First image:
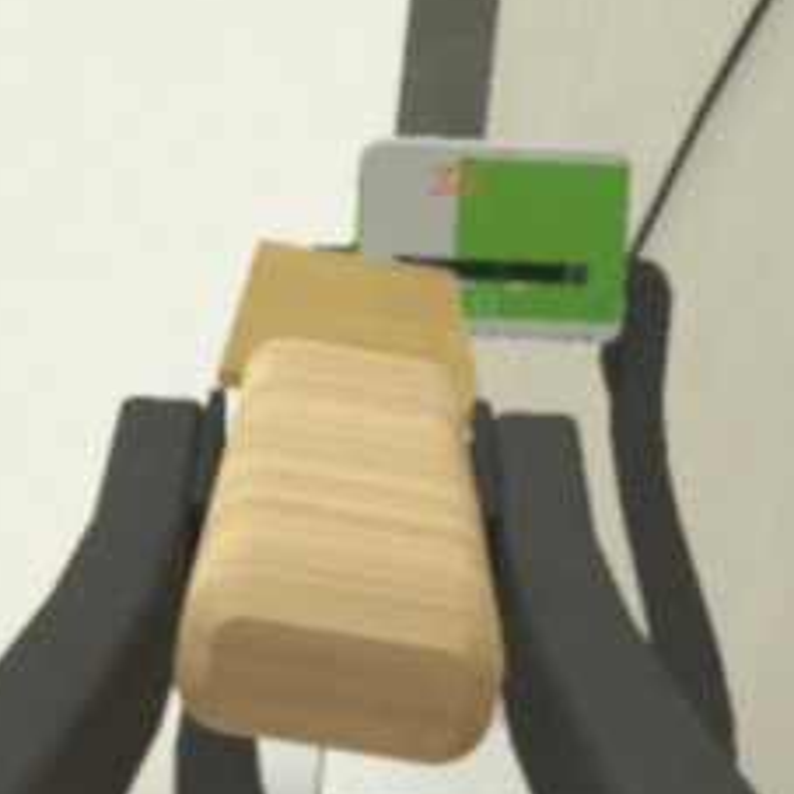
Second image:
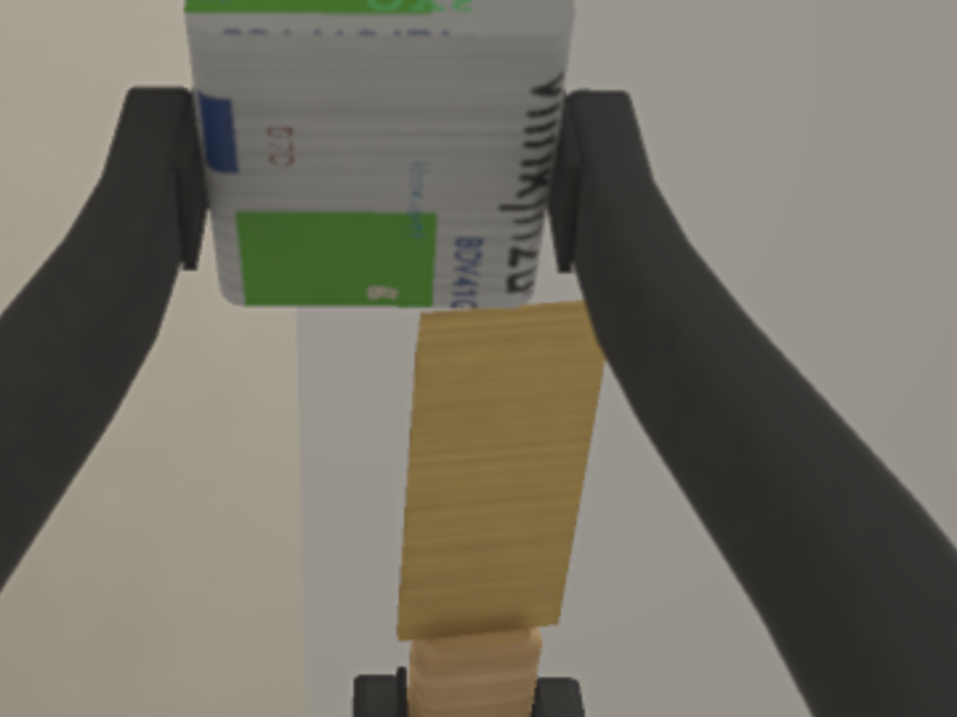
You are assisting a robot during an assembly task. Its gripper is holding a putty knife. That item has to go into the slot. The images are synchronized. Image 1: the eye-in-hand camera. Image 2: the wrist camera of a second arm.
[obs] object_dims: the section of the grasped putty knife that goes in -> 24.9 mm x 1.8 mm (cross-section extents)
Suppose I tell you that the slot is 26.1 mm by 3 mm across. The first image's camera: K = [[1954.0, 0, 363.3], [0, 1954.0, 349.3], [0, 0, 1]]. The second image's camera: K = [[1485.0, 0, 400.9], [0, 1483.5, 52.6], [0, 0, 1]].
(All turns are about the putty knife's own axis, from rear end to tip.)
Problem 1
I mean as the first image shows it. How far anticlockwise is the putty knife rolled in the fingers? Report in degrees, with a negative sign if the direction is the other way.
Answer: -7.6
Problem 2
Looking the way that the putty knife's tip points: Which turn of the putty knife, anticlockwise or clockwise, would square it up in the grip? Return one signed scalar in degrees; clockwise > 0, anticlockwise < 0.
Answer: -7.6
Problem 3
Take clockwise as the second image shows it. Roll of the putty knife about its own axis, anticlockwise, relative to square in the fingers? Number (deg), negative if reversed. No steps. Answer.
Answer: +7.6
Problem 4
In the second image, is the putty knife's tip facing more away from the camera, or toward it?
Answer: toward
